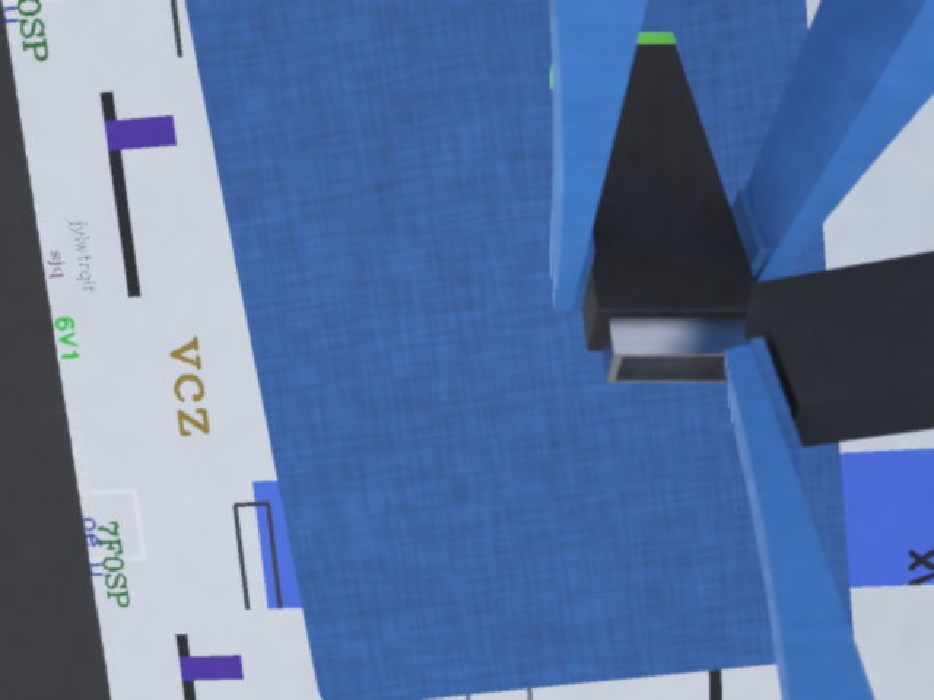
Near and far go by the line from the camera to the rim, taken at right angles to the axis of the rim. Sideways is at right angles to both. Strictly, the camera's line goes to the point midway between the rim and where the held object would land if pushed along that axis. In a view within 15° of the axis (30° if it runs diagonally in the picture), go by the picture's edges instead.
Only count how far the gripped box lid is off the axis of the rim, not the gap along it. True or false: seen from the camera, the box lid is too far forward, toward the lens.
True
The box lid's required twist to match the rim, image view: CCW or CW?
CW
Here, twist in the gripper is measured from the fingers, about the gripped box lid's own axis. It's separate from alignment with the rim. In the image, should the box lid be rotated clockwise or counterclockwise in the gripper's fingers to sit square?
counterclockwise
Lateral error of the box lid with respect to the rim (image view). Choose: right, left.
Right
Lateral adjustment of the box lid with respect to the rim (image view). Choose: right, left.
Left
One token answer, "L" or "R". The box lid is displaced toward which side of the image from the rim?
R
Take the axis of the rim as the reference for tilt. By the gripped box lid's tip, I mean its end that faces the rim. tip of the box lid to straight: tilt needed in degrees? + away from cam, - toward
+2°
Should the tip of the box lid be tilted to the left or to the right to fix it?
The tip should be tilted to the right.
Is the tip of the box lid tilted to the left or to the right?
The tip is tilted to the left.
